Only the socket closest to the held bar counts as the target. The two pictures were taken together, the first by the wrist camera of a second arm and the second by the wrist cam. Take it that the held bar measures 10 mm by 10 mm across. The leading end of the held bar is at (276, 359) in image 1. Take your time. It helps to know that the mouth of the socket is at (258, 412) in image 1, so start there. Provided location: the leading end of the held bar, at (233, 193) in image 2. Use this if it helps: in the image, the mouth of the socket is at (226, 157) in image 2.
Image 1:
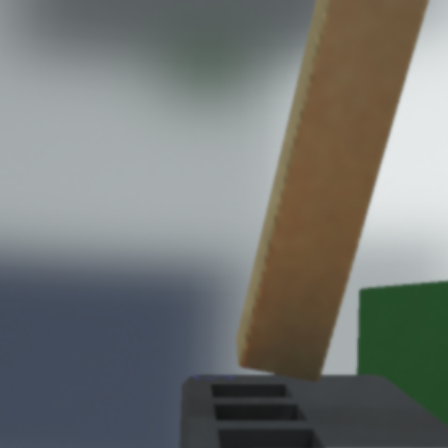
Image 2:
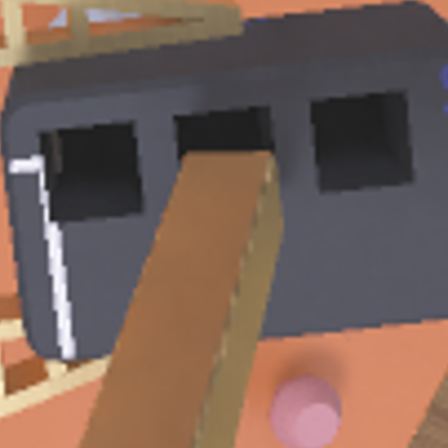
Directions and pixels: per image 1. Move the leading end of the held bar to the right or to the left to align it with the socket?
Left

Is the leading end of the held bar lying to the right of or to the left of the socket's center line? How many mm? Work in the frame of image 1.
Right, 2.1 mm

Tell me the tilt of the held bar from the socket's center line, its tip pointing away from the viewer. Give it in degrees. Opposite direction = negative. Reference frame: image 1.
13.5

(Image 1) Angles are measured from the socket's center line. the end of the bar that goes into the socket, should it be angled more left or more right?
right
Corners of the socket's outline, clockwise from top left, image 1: (213, 403), (297, 403), (308, 421), (215, 421)
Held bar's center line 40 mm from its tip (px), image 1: (368, 8)
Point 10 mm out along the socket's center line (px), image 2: (233, 184)
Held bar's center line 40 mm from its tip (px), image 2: (164, 430)
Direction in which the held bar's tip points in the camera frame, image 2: [0.22, -0.33, 0.92]
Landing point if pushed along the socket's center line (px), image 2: (229, 175)
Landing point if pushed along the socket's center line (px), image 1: (275, 412)
